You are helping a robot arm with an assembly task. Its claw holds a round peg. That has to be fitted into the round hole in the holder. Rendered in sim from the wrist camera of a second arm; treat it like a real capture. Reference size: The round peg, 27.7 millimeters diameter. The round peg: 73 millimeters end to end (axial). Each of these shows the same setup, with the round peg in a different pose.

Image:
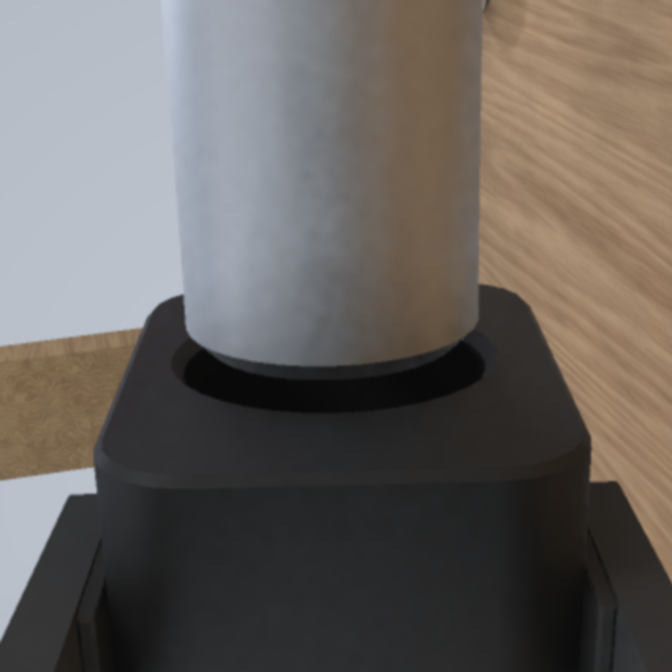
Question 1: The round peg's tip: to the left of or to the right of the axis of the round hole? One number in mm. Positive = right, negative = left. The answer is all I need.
-0.1
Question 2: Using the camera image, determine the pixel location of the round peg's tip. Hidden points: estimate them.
(332, 337)
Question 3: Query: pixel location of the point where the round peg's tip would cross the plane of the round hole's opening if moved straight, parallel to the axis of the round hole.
(333, 351)

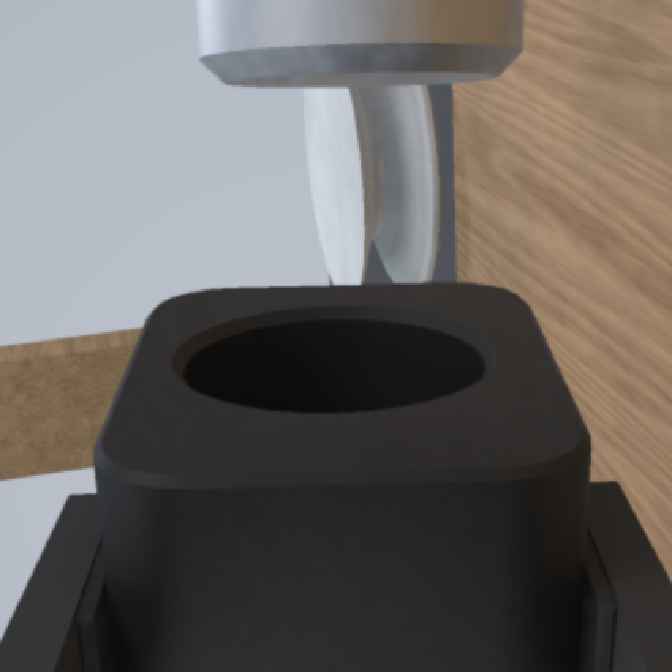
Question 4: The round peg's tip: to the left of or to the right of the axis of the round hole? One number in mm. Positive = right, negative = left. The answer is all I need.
2.9
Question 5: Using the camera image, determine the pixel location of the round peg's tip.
(360, 80)
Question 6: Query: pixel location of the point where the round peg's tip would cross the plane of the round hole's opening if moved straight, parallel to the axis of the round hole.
(365, 362)

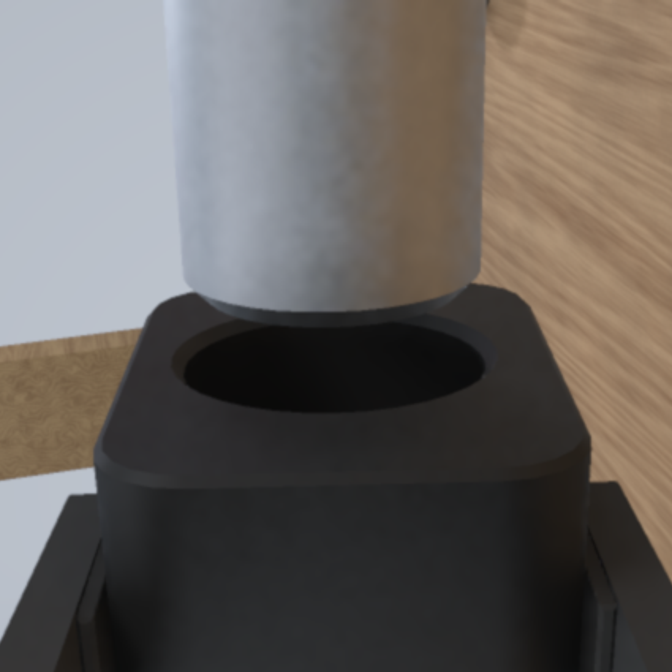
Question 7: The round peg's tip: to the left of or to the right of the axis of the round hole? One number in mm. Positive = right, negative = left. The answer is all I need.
0.0
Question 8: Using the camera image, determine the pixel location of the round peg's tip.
(332, 288)
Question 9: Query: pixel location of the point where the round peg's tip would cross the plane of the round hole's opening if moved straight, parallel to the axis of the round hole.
(333, 353)

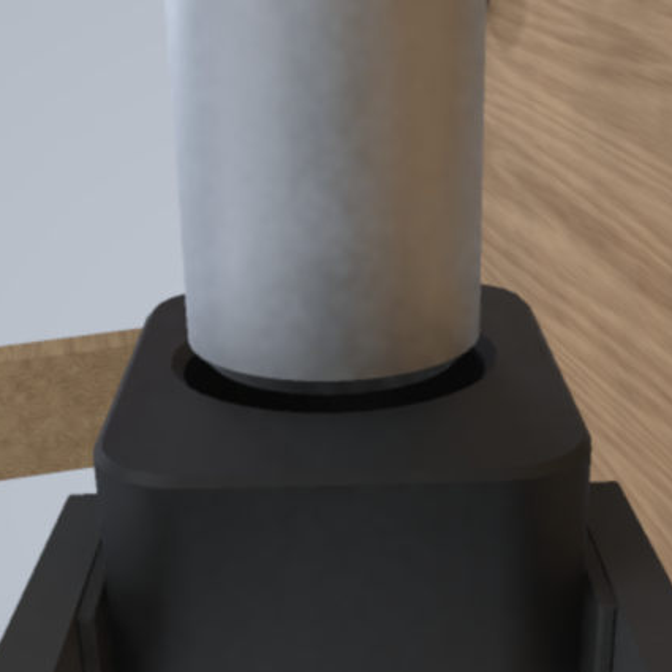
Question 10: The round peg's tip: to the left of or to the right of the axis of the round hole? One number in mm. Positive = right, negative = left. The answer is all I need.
0.0
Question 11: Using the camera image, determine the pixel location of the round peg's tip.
(334, 350)
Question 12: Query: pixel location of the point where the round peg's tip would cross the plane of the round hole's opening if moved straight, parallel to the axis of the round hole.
(334, 352)

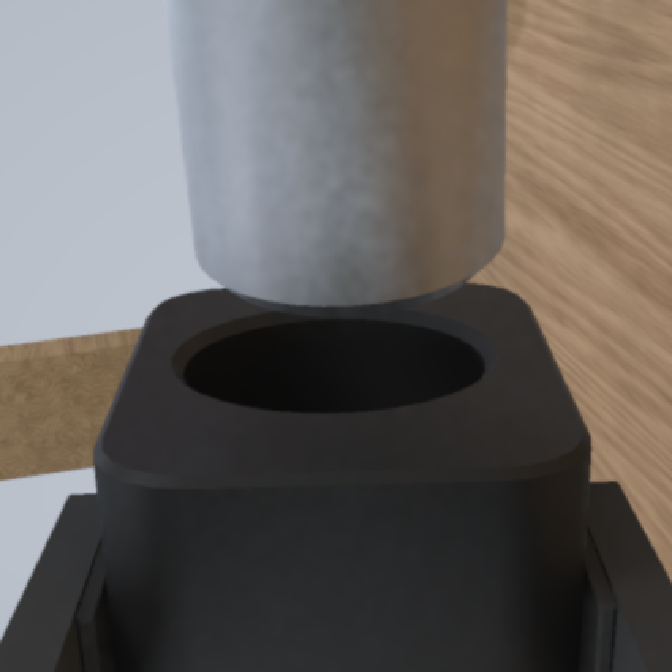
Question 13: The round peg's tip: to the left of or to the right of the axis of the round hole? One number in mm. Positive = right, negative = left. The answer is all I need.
1.7
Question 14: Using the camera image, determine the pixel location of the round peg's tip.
(350, 257)
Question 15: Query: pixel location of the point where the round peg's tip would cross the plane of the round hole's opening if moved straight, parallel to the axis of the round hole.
(352, 365)

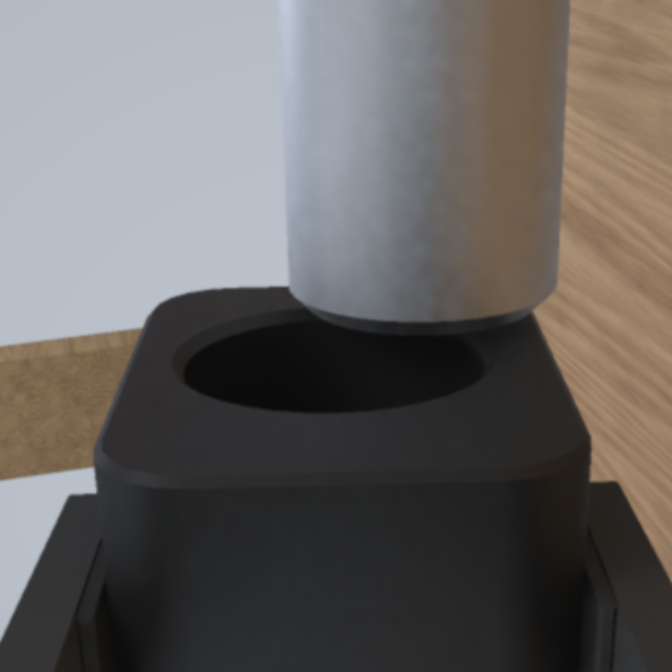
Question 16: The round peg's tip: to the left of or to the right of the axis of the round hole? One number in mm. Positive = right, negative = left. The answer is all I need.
8.8
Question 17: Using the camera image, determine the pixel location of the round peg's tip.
(422, 299)
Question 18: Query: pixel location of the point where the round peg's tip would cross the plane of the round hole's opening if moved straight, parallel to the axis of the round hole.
(422, 311)

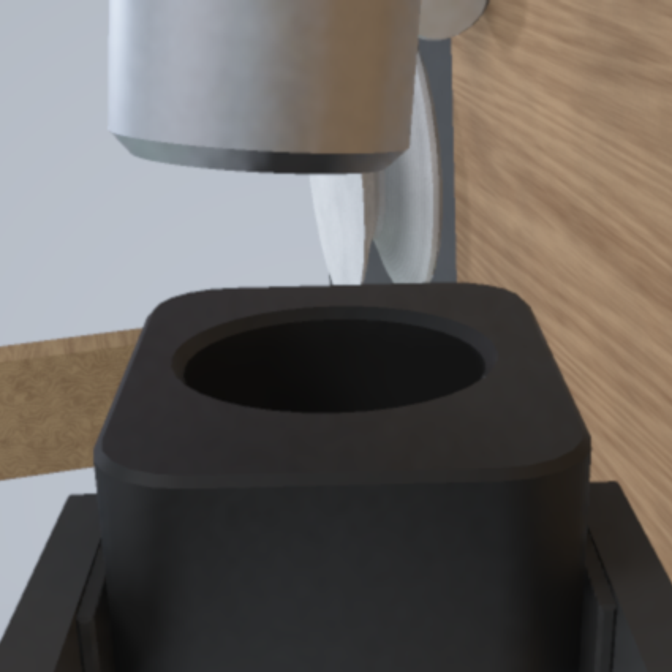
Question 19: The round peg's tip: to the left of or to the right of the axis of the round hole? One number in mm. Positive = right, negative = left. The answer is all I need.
-6.4
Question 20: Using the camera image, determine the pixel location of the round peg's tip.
(259, 158)
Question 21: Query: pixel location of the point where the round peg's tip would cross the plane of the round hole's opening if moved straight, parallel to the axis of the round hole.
(267, 344)

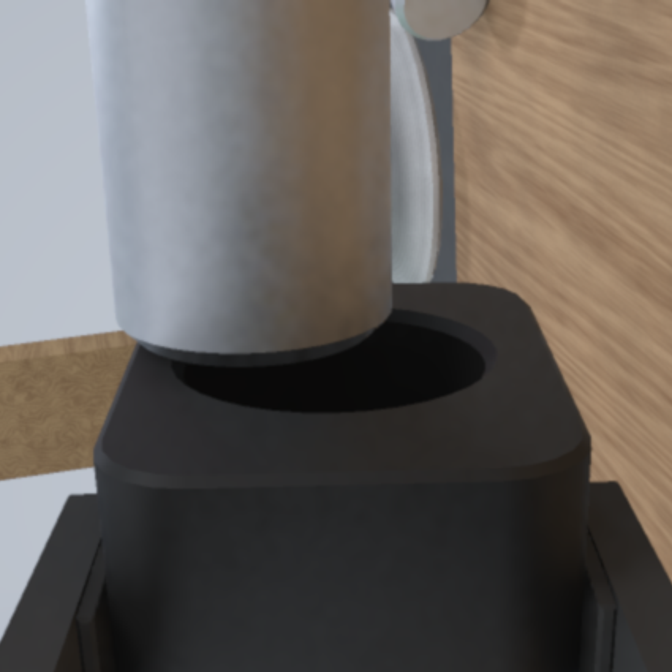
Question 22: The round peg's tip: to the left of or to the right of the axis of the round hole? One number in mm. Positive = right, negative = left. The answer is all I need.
-7.6
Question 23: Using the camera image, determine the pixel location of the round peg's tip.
(255, 327)
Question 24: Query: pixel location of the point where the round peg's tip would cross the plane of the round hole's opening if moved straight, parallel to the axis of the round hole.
(255, 330)
